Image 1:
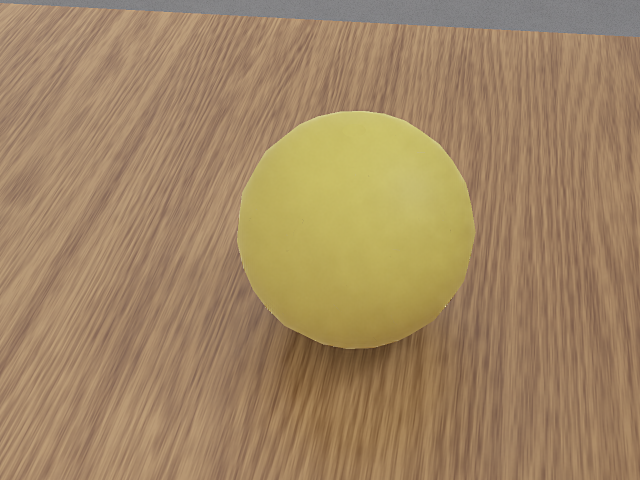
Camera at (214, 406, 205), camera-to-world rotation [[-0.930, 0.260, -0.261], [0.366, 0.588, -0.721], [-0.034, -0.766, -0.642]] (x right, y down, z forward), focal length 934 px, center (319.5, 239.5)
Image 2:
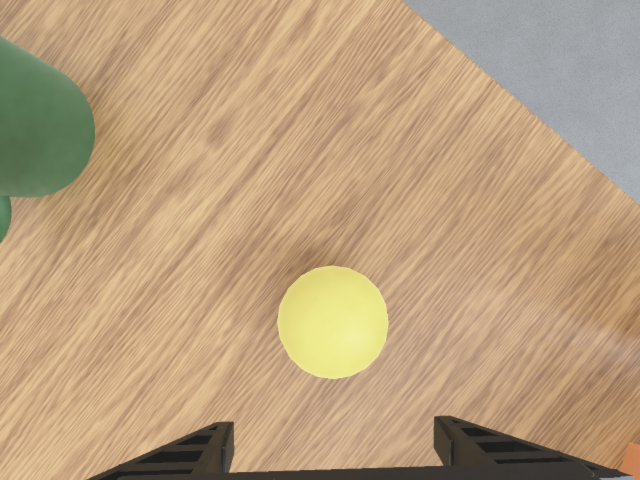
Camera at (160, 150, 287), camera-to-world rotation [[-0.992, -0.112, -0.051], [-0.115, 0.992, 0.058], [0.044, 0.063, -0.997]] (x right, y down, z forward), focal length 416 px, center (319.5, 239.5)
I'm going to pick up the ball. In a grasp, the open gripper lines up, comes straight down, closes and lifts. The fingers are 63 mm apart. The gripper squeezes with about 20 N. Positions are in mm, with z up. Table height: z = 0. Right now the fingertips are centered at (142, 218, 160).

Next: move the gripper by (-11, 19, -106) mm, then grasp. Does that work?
No

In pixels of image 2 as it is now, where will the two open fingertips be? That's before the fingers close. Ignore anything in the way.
(280, 371) and (390, 369)

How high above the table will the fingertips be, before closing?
53 mm
